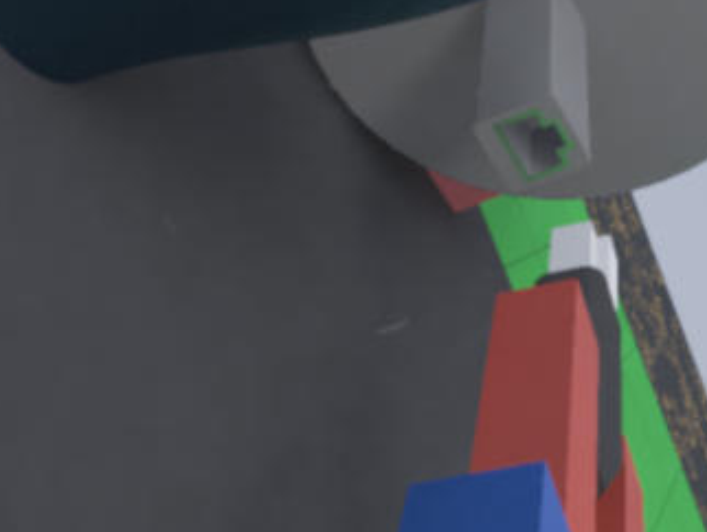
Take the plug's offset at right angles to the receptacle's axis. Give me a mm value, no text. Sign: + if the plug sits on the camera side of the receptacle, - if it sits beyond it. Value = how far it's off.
-4
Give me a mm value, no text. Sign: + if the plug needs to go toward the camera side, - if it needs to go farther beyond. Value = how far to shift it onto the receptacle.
4
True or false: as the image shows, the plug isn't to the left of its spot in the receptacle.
True
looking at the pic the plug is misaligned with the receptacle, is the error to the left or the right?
to the right
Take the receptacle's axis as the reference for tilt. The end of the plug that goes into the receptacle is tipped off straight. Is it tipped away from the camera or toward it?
away
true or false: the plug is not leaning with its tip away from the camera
false
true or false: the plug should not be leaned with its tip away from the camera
true
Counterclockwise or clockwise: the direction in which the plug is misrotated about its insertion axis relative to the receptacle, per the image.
clockwise
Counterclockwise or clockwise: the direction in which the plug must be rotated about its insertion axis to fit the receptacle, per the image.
counterclockwise
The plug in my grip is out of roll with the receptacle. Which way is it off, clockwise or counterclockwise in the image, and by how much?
Clockwise, by 10°.
